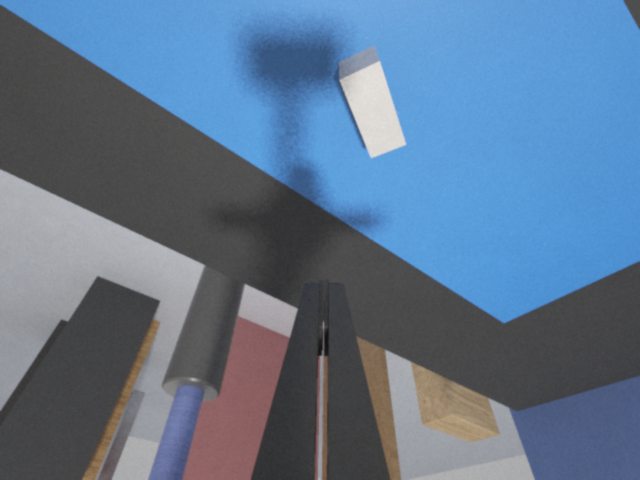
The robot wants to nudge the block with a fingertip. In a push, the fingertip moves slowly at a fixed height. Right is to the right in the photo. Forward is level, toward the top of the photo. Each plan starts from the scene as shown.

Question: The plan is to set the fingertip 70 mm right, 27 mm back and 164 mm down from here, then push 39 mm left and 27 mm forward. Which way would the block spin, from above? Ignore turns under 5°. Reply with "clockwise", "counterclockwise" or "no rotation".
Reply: clockwise

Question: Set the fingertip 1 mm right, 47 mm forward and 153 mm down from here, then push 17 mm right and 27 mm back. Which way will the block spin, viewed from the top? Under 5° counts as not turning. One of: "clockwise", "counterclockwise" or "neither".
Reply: neither

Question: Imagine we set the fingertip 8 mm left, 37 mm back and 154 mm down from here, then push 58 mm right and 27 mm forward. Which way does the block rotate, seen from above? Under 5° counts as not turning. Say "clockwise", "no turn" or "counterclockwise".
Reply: counterclockwise

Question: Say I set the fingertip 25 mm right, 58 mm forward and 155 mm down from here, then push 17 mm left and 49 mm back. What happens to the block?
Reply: It slides, and turns counterclockwise by about 30° (seen from above).

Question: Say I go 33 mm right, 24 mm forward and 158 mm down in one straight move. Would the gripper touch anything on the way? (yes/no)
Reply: yes

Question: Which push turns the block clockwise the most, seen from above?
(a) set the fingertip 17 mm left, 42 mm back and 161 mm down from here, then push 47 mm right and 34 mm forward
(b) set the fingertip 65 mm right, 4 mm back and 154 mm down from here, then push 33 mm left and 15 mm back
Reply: (b)

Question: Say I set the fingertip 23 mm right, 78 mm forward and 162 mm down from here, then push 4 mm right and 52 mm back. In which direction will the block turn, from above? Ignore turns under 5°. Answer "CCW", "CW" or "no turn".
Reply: no turn
